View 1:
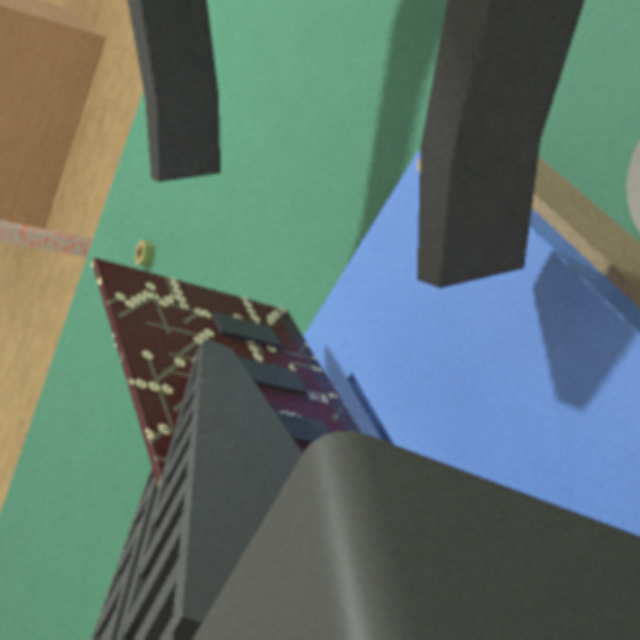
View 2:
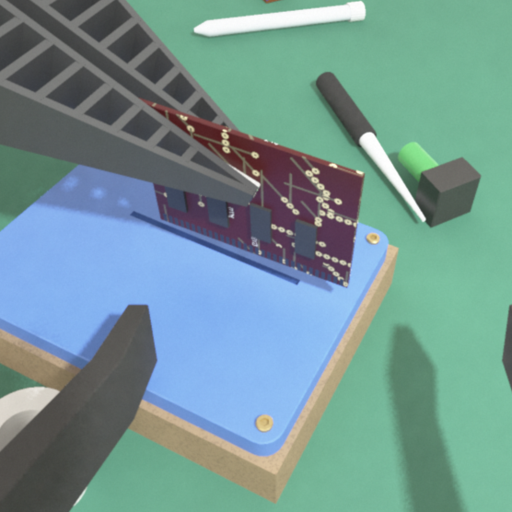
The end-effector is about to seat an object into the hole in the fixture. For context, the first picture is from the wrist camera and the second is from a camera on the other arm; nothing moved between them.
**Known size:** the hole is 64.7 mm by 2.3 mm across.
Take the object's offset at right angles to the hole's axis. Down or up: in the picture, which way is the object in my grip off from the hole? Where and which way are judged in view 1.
up
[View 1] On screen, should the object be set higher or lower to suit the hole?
lower
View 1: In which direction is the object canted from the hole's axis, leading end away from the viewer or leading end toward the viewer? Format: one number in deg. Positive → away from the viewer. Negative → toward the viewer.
2
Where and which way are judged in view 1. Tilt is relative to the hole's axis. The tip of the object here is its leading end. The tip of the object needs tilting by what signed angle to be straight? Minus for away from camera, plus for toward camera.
+2°
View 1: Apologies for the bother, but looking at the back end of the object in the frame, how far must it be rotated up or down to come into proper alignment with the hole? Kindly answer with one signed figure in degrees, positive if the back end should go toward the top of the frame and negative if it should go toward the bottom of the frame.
-4°
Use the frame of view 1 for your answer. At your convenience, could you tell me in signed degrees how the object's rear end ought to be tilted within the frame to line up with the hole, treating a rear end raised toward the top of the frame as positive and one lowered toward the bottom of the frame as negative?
-4°
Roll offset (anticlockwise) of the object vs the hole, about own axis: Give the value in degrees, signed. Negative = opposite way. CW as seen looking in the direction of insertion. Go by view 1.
4
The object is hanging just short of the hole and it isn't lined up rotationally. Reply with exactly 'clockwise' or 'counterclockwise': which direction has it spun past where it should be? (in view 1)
counterclockwise
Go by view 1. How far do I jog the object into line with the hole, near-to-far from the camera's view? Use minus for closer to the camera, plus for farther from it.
-9.8 mm
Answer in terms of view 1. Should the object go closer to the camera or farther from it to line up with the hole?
Closer
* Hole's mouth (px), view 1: (421, 500)
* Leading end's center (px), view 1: (345, 411)
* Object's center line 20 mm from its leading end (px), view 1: (261, 392)
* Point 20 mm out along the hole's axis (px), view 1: (335, 493)
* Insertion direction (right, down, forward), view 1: [0.89, 0.21, 0.39]
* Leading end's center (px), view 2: (252, 251)
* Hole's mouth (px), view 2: (212, 246)
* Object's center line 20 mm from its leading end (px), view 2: (250, 210)
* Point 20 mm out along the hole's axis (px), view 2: (208, 204)
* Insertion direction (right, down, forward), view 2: [-0.08, 0.70, 0.71]
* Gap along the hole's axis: 10.7 mm
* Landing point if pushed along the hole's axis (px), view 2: (253, 272)
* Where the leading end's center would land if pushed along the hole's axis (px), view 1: (387, 416)
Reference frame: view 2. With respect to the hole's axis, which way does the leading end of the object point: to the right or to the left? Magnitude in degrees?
1° right
